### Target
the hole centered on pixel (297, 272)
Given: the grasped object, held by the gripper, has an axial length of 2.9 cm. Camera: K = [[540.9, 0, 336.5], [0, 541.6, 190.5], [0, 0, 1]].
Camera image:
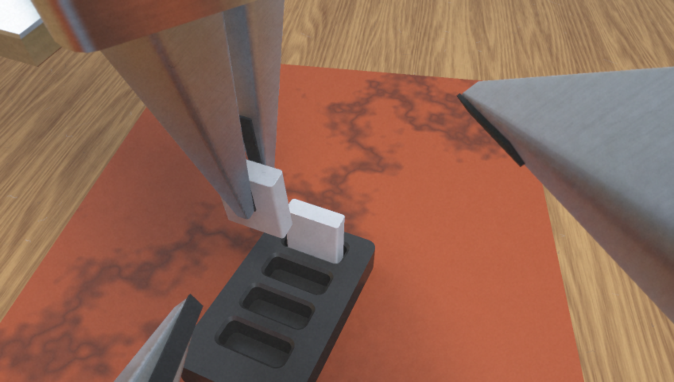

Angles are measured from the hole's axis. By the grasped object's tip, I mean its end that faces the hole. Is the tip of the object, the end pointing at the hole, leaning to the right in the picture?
Yes

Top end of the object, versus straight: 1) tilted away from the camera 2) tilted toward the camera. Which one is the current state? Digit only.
2

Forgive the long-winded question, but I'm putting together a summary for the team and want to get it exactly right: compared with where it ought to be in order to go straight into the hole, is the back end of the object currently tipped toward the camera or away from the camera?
Toward

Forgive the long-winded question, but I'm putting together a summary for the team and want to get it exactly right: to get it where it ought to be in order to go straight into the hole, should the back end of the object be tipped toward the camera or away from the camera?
Away

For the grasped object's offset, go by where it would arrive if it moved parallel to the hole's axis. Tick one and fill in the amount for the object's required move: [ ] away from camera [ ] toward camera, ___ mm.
Toward camera, 2 mm

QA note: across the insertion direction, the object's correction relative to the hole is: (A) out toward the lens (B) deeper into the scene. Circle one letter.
A

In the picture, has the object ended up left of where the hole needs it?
Yes
